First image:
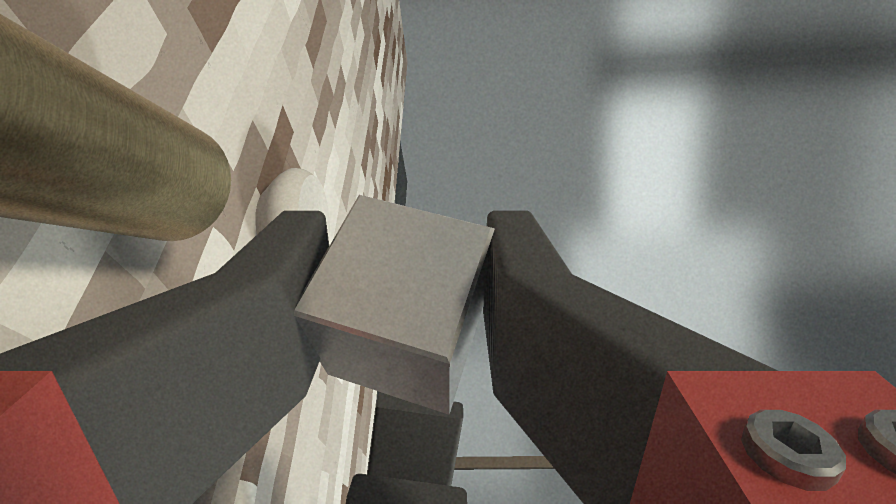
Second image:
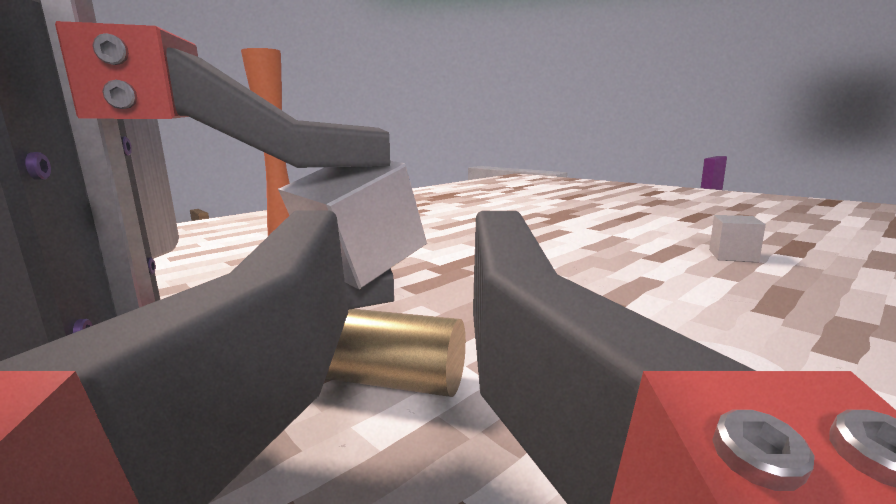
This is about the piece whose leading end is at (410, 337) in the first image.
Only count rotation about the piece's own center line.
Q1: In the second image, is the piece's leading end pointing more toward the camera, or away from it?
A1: Toward

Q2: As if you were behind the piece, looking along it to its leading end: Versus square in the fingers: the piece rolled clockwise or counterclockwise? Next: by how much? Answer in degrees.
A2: Clockwise, 18°

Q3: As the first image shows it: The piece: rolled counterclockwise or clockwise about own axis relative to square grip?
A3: Clockwise

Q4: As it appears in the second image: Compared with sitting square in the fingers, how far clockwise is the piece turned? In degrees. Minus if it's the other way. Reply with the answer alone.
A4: -18
